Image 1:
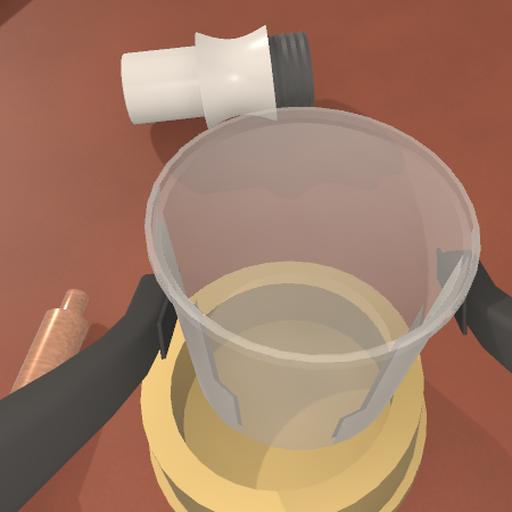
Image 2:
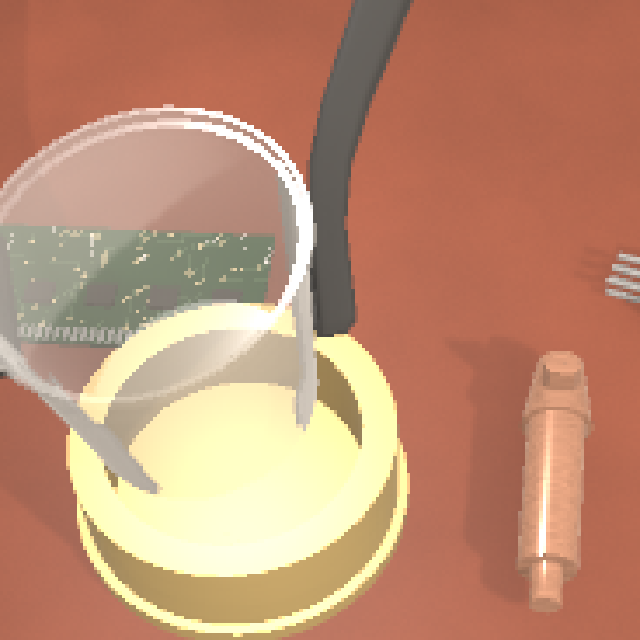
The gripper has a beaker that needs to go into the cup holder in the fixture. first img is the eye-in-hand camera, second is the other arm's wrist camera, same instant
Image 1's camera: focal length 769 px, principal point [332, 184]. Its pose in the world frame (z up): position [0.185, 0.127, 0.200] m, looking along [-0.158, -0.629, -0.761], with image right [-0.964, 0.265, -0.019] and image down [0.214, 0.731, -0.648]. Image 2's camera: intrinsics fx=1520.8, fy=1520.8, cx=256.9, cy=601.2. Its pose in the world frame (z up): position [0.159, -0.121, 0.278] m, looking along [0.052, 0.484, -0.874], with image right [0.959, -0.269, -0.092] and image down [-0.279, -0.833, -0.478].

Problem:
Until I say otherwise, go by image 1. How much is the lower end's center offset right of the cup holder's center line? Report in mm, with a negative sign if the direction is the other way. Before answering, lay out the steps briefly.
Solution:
Lower end at [298, 352], cup holder at [282, 377]
Gap along the axis ≈ 11.7 mm
Pushed straight in, it lands at [300, 377]
Its miss has a component of 17.9 px right
Scale that way ≈ 4.48 px/mm
Offset = 17.9 / 4.48 = 4.0 mm
Final answer: +4.0
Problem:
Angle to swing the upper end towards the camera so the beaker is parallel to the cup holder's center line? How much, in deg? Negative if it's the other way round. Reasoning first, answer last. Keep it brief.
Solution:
Lower end at [298, 352]
30 mm back along its center line: [309, 265]
If it were straight, that would be at [289, 273]
The difference has a component of 5.9 px farther from the camera
At about 4.53 px/mm, that's 5.9 / 4.53 = 1.3 mm
Its upper end leans asin(1.3 / 30) = 2° that way, so its lower end points closer to the camera
Final answer: +2
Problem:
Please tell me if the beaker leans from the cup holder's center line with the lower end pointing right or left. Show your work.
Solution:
Lower end at [298, 352]
30 mm back along its center line: [309, 265]
If it were straight, that would be at [289, 273]
The difference has a component of 20.8 px right
At about 5.46 px/mm, that's 20.8 / 5.46 = 3.8 mm
Its upper end leans asin(3.8 / 30) = 7° that way, so its lower end points left
Final answer: left
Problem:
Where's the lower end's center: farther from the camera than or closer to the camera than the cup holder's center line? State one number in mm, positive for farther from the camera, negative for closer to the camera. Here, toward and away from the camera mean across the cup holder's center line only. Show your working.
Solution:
Image 1: lower end at [298, 352], cup holder at [282, 377]
Image 2: lower end at [202, 396], cup holder at [230, 432]
Let g be the gap along the axis, d the offset away from image 1's camera, and s the offset to the right in image 1
s ≈ 4.0 mm
In image 1 it looks 4.5 mm out along the axis: 0.45 g + 0.89 d - 0.02 s = 4.5
In image 2 it looks 7.4 mm out along the axis: 0.58 g - 0.81 d = 7.4
Solving: g = 11.7 mm, d = -0.8 mm
Final answer: -0.8
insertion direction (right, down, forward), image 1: [0.02, 0.65, 0.76]
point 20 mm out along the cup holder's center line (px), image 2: [218, 368]
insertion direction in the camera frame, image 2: [0.09, 0.48, 0.87]
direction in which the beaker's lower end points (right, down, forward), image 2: [0.21, 0.41, 0.89]
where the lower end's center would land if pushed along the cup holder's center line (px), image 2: [209, 433]
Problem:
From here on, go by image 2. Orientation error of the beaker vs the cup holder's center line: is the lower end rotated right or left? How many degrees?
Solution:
right, 7°
